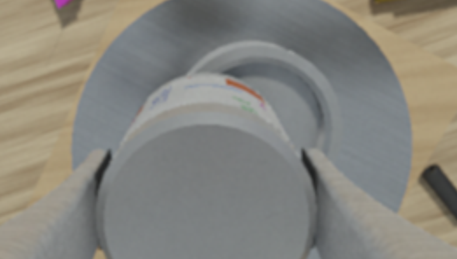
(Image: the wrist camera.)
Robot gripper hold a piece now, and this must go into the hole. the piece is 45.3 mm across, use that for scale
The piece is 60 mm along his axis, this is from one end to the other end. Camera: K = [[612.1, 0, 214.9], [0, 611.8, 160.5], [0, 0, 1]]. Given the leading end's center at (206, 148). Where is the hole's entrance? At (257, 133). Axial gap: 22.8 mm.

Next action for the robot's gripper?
Move the piece 17.2 mm to the right. Then slide it straight in.
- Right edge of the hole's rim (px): (326, 132)
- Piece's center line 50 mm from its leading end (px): (206, 206)
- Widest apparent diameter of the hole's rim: 140 px
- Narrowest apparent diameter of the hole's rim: 135 px
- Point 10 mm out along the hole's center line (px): (260, 139)
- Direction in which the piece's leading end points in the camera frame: [-0.02, -0.27, 0.96]
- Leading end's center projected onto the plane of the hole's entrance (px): (205, 133)
